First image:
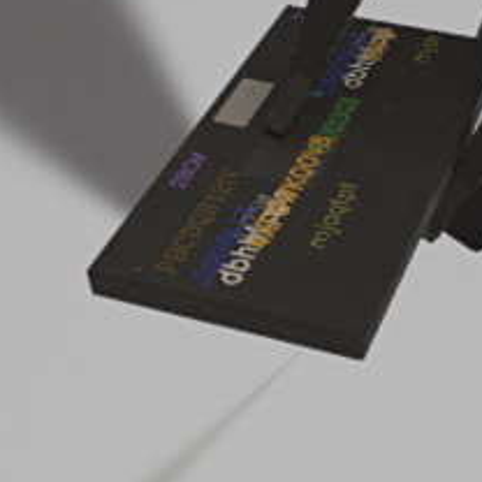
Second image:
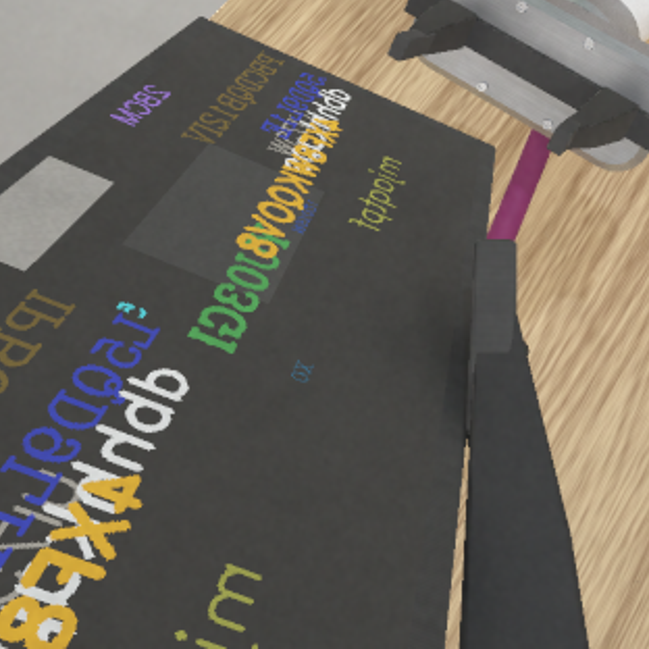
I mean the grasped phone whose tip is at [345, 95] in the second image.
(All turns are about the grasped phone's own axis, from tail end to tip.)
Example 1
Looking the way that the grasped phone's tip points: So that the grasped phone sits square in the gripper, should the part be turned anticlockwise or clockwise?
anticlockwise
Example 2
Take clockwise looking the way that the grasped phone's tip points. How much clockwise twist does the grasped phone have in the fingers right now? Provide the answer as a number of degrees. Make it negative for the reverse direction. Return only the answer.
25
